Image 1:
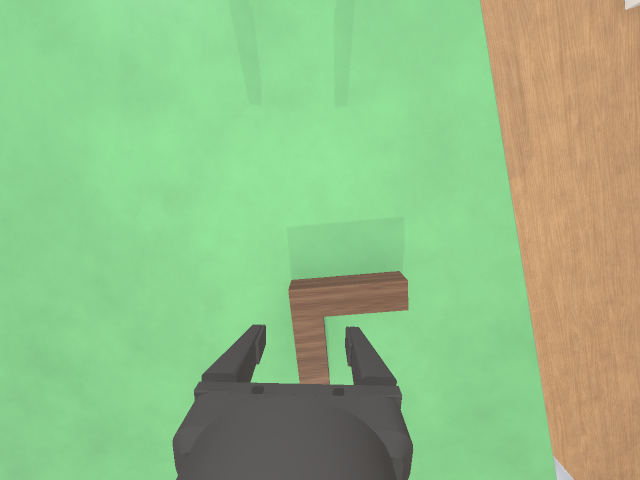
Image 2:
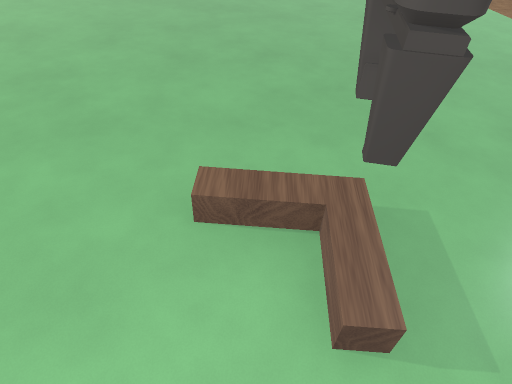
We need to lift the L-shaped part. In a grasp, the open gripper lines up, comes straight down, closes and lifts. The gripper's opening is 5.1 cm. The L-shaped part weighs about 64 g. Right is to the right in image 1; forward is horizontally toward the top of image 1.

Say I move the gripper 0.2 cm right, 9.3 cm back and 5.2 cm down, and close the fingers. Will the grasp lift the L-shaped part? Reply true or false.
true

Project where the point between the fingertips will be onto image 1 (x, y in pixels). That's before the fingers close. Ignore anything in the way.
[312, 392]

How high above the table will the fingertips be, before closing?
1.9 cm

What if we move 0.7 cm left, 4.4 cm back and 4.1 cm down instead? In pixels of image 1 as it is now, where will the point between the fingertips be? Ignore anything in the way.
[301, 353]

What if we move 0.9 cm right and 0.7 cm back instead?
[319, 344]
